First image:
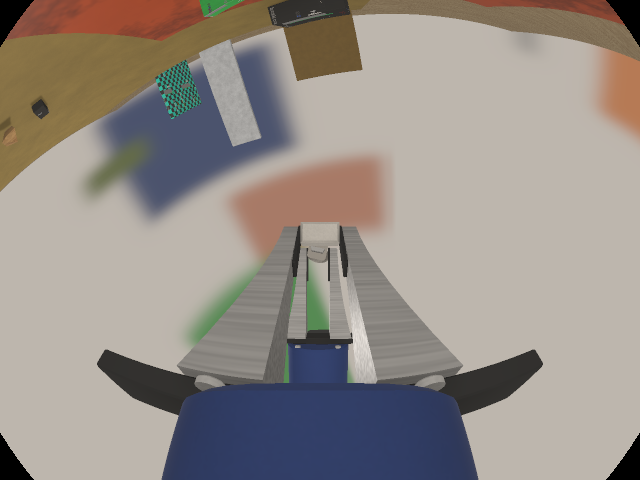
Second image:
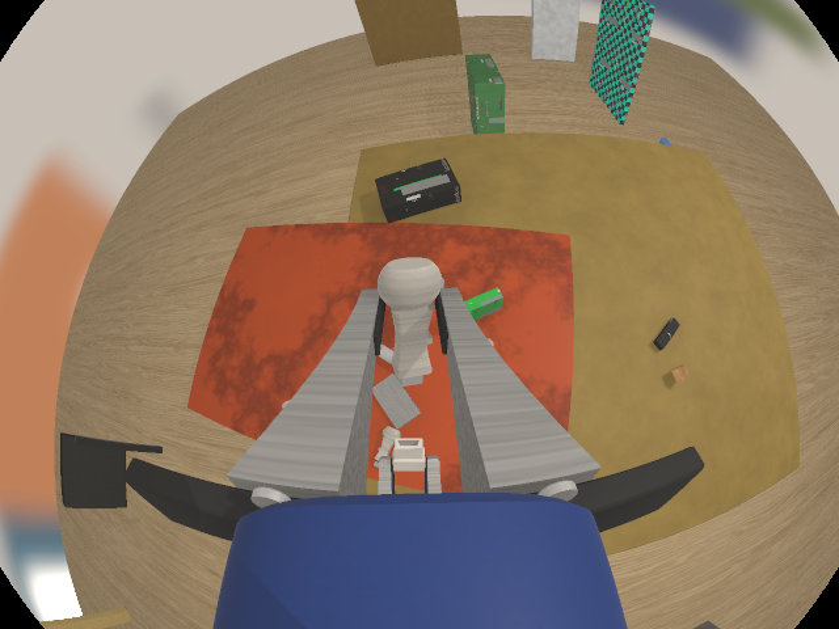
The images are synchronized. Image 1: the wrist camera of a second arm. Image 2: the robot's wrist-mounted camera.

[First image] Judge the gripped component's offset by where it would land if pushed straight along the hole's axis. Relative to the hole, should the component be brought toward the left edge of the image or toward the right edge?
It should be brought toward the right edge.
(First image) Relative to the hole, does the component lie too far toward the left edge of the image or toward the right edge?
It lies too far toward the left edge.
